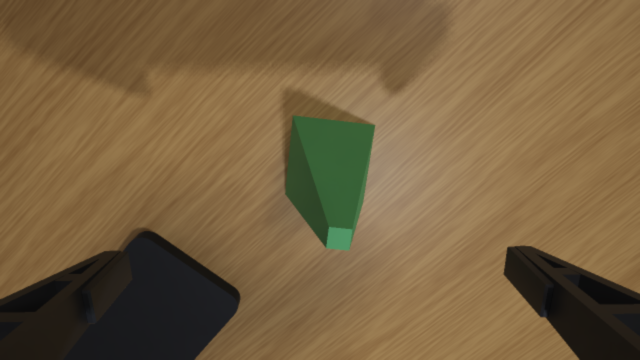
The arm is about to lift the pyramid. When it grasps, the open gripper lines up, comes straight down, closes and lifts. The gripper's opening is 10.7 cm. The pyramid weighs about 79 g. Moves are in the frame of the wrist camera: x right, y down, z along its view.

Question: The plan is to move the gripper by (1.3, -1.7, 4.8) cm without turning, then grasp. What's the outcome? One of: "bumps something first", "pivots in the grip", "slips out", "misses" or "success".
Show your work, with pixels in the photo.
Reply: Open fingertips: (218, 198) and (482, 195)
Their height above the table: 6.9 cm
Way in: clear.
The fingers overlap it by 3.5 cm from their tips.
Width at the pads: 2.1 cm
Once gripped, the pads press on it about 10° from head-on.
Weight: about 79 g
Center of mass: (331, 175), 0.2 cm horizontally from the middle of where it's gripped
The pads can hold that.
Answer: success
